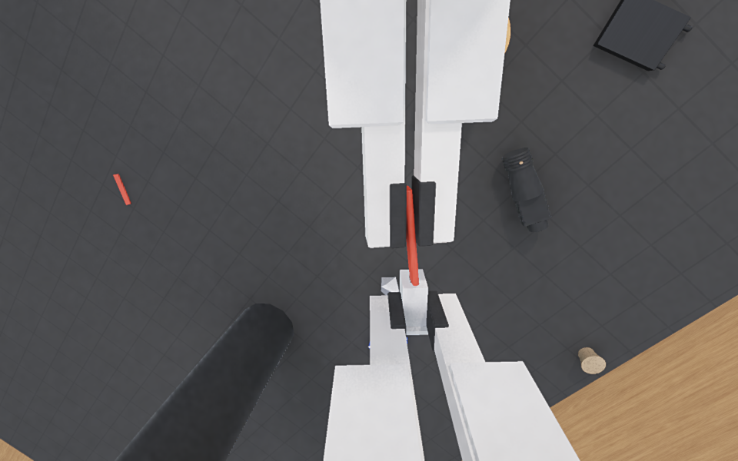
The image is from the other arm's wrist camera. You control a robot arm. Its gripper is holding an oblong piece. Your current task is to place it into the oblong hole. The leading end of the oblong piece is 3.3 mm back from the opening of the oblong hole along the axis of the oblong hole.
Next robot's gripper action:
Swing the oblong piece's rear end 6 degrees right, pivoting on its leading end. Twist it 6 degrees clockwise, as seen from its rear end. Move the oblong piece 1 mm left and 7 mm away from the camera. Then push it straight in.
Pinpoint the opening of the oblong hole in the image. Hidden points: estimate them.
(413, 278)
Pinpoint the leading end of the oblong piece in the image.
(414, 281)
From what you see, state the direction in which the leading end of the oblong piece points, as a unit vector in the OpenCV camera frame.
[0.12, 0.91, 0.39]
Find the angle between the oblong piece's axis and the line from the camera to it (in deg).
58
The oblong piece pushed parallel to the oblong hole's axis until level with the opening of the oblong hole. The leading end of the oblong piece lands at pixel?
(414, 288)
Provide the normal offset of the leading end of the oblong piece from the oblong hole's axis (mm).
8
